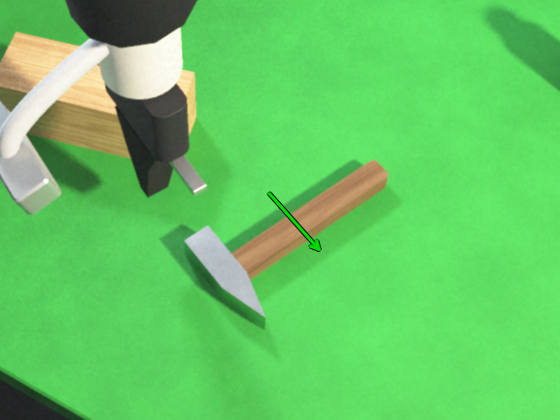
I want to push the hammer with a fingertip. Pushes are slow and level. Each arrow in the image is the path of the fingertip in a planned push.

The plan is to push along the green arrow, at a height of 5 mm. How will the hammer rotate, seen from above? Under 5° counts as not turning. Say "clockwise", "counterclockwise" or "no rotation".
clockwise
